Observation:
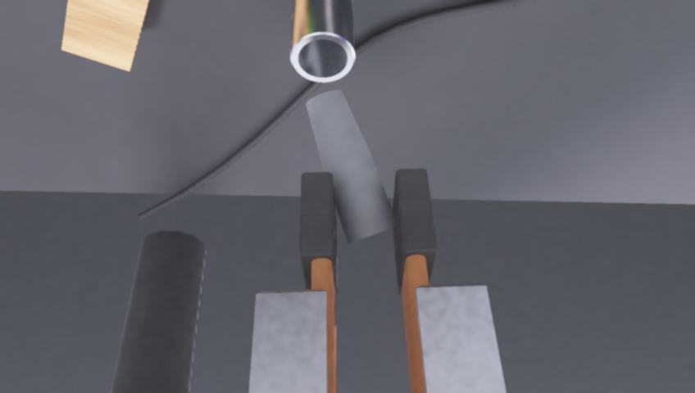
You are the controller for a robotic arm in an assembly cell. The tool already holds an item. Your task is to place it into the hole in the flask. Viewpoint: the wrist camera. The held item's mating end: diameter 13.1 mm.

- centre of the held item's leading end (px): (324, 97)
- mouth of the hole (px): (322, 59)
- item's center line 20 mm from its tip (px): (349, 169)
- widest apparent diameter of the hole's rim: 50 px
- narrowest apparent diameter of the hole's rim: 38 px
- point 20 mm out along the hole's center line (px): (323, 113)
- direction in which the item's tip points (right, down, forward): [-0.34, -0.94, 0.07]
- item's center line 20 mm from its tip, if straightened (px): (324, 157)
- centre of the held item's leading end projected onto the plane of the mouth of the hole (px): (323, 66)
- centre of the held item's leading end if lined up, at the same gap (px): (323, 90)
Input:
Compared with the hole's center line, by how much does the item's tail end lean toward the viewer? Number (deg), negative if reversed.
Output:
-29
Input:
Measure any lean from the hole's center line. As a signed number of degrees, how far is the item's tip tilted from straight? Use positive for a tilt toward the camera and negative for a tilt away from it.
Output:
+29°
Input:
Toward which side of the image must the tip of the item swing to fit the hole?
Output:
Right
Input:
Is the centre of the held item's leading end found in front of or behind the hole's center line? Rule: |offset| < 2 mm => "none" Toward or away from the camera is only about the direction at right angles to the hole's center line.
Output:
behind
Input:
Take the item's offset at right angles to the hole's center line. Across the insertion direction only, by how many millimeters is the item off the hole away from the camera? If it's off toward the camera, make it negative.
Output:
+2.7 mm
